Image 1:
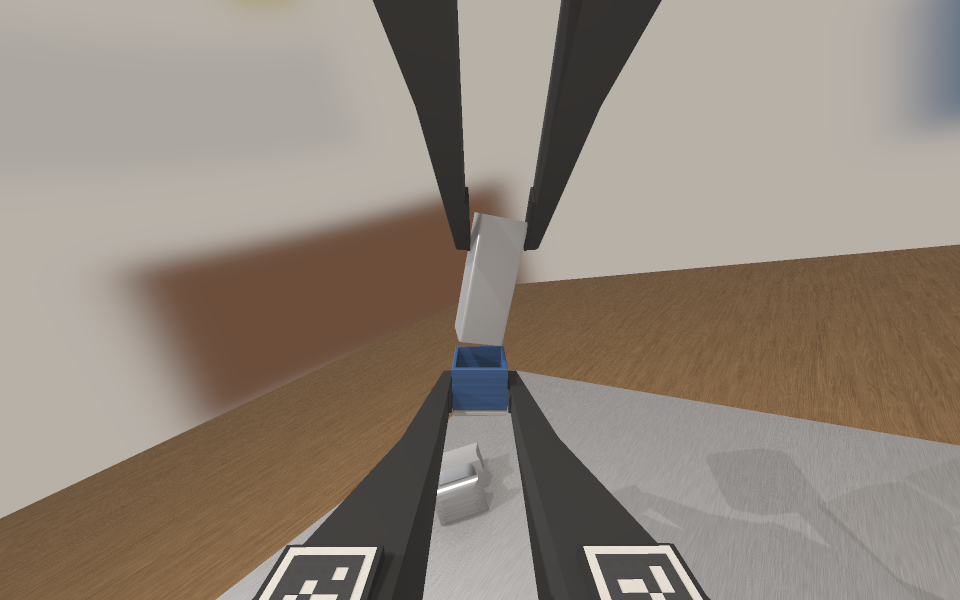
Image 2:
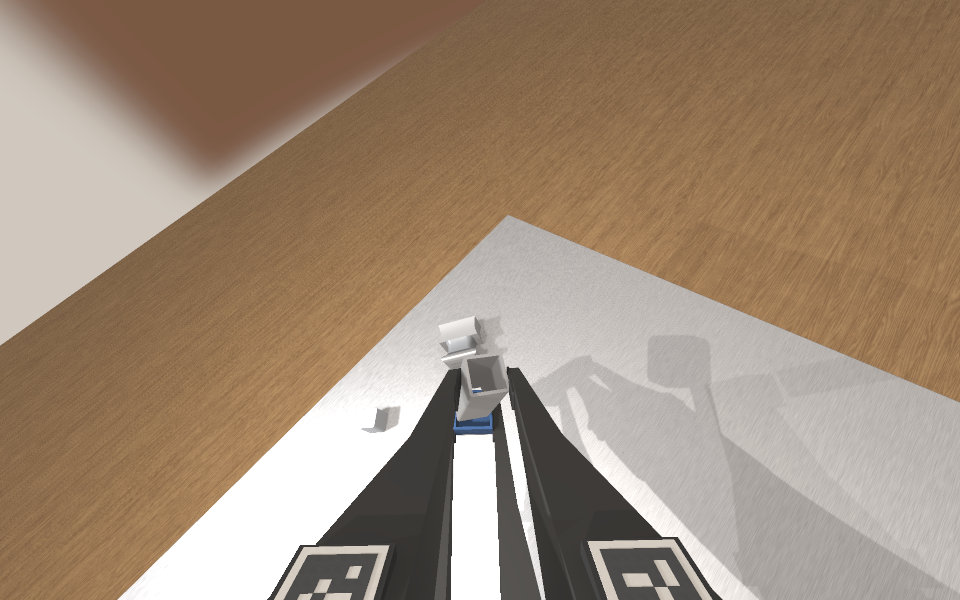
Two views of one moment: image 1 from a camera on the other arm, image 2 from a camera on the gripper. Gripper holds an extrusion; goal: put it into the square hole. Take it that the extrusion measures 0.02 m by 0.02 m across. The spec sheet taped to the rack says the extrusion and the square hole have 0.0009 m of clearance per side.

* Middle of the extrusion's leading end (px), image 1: [477, 335]
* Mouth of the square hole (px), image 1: [479, 356]
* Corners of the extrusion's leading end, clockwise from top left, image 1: [454, 325], [492, 329], [502, 346], [458, 341]
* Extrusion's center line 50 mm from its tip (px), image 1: [498, 228]
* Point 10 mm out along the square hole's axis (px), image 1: [479, 337]
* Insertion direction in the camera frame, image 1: [0.00, 0.96, 0.27]
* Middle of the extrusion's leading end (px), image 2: [470, 402]
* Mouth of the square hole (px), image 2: [473, 408]
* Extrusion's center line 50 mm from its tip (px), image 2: [484, 376]
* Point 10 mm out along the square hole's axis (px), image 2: [472, 405]
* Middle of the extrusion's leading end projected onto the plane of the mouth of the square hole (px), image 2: [471, 406]
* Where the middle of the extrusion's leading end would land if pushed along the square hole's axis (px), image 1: [477, 355]
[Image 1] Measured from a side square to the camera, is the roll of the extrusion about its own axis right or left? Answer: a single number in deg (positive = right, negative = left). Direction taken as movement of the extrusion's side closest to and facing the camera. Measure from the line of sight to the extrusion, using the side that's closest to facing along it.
+14
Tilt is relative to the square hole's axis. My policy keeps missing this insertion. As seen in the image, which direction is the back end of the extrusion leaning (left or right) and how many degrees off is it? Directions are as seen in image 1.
Right, 11 degrees
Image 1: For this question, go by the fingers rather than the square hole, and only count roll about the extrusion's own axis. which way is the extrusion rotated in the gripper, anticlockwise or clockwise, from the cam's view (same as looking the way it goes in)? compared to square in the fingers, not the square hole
anticlockwise
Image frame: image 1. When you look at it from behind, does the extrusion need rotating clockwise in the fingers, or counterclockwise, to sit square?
clockwise
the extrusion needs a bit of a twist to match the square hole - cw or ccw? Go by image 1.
cw
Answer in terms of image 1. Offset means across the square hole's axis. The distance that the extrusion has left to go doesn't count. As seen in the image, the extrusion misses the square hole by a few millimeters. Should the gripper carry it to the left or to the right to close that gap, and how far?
To the right, 1.1 mm
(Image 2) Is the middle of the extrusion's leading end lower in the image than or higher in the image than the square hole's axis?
Higher
